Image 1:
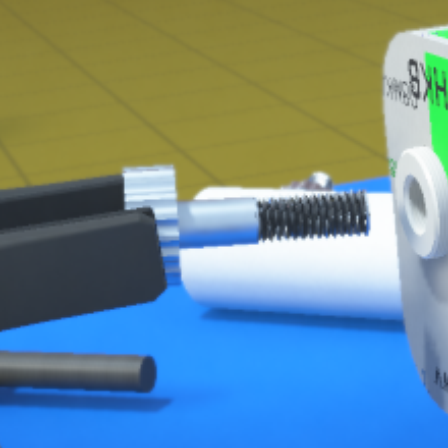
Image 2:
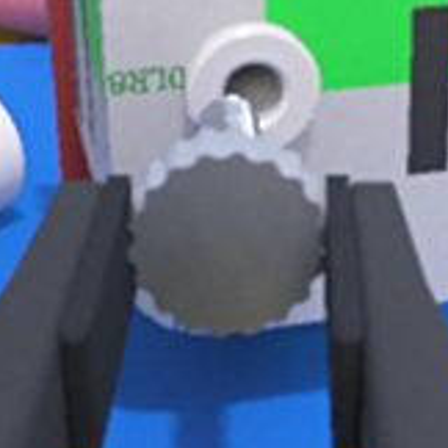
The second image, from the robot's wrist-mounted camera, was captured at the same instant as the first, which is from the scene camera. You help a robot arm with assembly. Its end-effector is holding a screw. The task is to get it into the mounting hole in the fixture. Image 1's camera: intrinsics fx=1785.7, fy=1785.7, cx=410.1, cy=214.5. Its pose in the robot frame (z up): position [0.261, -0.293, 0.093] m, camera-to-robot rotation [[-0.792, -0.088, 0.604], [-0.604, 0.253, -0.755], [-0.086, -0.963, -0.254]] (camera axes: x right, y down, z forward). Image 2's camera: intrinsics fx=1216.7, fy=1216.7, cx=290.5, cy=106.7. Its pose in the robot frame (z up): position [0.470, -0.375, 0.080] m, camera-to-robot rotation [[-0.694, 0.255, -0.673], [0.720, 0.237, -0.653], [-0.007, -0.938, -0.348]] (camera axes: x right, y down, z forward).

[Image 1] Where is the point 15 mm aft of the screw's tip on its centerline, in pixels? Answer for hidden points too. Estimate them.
(243, 220)
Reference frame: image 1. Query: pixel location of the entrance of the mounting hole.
(414, 204)
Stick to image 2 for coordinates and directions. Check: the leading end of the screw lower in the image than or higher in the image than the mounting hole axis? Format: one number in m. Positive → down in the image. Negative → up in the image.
0.0010
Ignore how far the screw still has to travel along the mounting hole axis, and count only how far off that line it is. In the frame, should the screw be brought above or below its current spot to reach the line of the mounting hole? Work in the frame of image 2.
Above
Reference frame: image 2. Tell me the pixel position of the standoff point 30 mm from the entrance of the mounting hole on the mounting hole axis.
(345, 223)
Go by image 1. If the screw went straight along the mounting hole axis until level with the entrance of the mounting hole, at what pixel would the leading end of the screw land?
(404, 206)
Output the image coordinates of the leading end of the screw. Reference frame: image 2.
(229, 124)
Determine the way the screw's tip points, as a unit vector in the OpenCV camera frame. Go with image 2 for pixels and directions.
[-0.05, -0.29, 0.96]
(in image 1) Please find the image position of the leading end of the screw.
(367, 212)
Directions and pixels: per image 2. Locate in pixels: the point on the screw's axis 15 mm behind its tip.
(228, 179)
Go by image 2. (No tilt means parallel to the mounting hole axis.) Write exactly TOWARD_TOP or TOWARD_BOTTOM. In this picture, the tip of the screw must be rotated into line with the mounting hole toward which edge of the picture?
TOWARD_TOP
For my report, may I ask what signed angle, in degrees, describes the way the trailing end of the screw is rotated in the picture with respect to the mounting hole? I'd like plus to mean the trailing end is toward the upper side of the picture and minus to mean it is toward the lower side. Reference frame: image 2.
+3°
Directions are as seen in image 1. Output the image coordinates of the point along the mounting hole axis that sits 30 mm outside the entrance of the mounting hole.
(172, 248)
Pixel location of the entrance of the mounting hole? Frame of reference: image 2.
(254, 95)
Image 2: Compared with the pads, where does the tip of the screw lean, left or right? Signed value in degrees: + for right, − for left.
-3
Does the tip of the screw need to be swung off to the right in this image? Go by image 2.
No.
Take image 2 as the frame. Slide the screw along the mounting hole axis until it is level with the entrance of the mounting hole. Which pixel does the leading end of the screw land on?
(218, 107)
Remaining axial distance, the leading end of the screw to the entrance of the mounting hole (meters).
0.0049 m
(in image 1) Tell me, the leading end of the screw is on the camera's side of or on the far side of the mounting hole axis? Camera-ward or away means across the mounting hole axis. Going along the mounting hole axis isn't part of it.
Far side
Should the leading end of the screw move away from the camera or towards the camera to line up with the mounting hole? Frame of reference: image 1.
Towards
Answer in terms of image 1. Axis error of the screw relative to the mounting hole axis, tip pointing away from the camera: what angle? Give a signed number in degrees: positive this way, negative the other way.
-11
